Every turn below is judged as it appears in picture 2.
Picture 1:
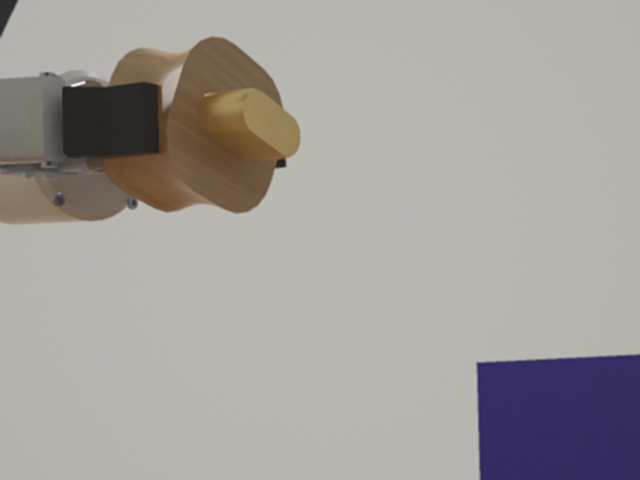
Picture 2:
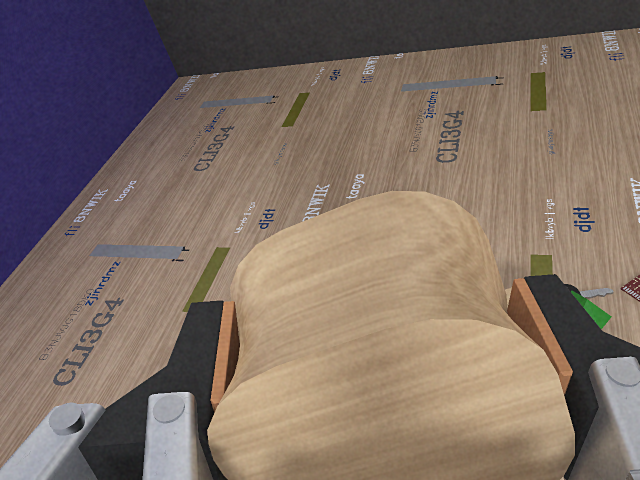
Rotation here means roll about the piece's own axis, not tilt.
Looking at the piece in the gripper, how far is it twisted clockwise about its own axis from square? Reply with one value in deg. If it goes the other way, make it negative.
-20
